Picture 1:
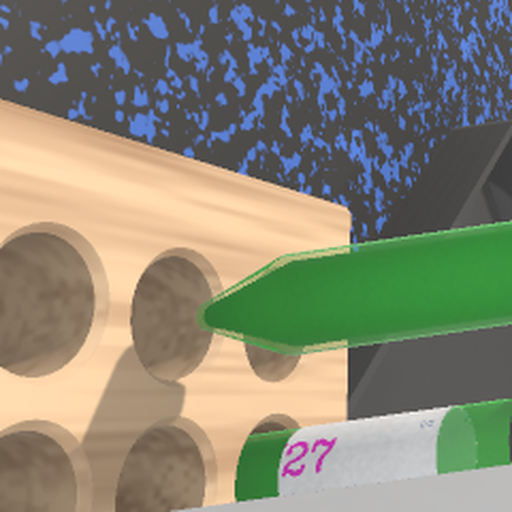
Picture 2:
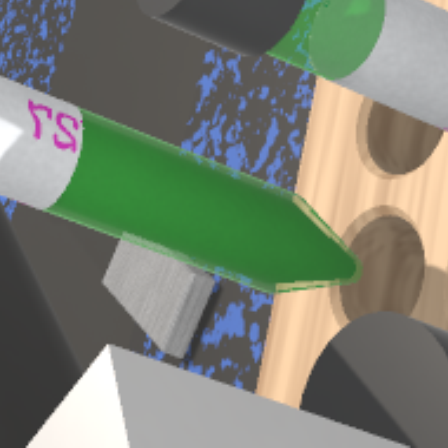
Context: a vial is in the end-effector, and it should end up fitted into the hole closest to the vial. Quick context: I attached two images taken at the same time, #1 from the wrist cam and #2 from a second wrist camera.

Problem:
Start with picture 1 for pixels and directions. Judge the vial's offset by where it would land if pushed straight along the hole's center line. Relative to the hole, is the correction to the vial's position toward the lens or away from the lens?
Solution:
Away from the lens

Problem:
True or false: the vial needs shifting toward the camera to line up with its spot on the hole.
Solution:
False

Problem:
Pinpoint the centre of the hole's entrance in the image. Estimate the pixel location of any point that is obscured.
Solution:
(181, 316)

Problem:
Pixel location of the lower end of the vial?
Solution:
(204, 316)

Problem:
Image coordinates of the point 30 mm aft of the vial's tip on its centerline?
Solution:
(445, 281)

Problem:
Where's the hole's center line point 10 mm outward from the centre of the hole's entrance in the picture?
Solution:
(260, 304)

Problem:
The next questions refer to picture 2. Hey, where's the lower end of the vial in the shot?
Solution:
(354, 270)

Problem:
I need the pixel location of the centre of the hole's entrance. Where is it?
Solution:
(374, 272)

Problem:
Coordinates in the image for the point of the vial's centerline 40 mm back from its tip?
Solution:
(68, 161)

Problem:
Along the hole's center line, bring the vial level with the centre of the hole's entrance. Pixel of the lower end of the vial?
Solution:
(376, 279)

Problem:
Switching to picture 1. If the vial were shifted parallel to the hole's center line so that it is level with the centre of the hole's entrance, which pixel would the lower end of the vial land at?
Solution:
(177, 320)
